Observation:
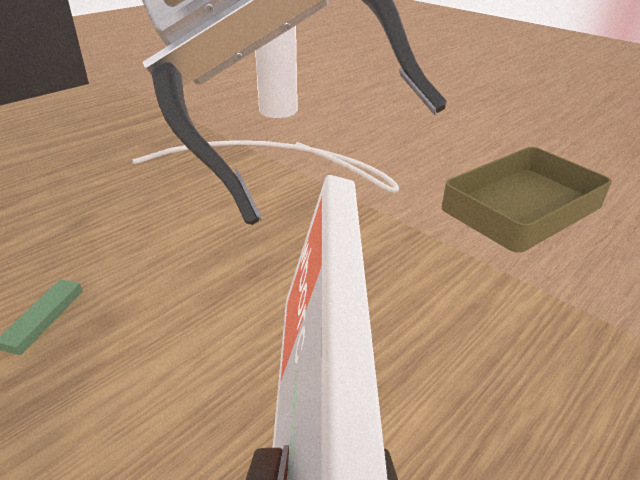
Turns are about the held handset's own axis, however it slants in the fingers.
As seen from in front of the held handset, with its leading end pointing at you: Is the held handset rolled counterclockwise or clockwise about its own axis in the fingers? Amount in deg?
Counterclockwise, 16°
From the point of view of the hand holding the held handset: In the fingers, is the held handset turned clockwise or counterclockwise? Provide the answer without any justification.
Clockwise
